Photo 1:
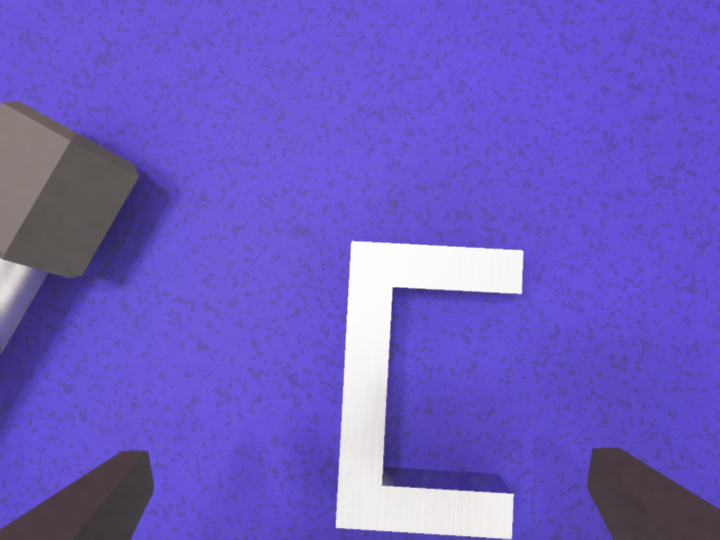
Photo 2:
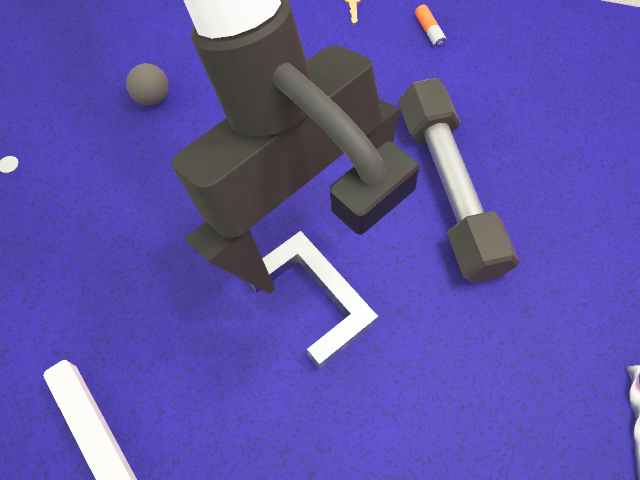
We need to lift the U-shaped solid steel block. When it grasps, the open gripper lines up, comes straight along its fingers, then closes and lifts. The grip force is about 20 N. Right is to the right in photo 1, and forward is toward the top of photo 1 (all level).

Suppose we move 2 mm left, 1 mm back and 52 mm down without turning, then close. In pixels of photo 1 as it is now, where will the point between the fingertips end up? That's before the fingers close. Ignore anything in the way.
(361, 415)

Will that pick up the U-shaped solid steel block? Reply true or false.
false

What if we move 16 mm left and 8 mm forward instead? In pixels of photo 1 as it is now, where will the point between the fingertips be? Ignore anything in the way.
(302, 431)

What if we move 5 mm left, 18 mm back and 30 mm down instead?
(350, 491)

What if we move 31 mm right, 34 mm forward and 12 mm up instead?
(515, 326)

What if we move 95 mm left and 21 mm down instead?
(28, 438)

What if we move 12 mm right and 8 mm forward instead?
(419, 433)

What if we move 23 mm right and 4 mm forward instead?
(466, 449)
